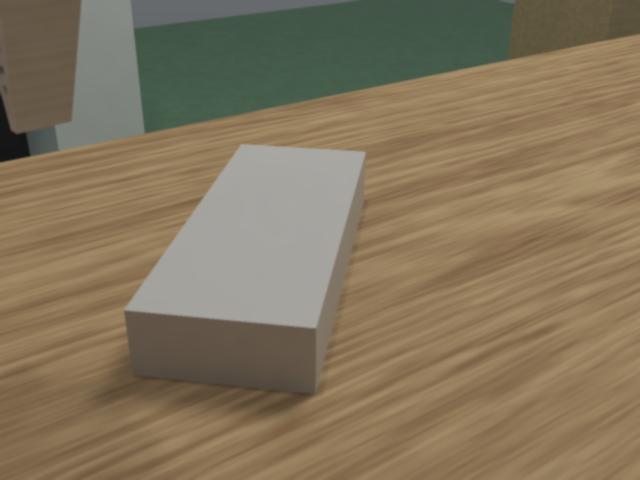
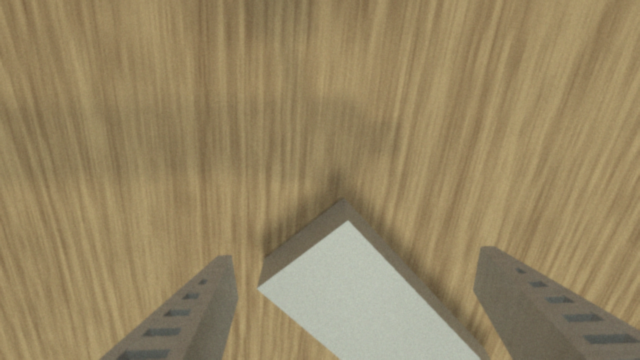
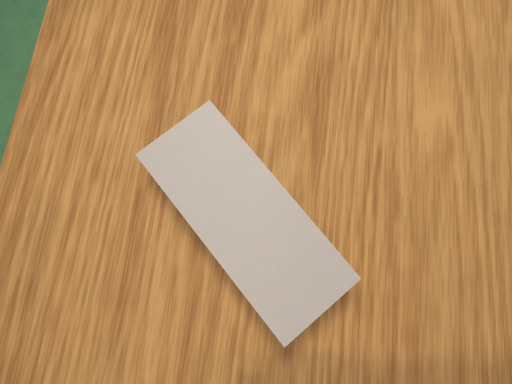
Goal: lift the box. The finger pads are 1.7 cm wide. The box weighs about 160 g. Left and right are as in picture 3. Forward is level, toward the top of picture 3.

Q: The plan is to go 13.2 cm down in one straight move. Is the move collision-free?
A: Yes
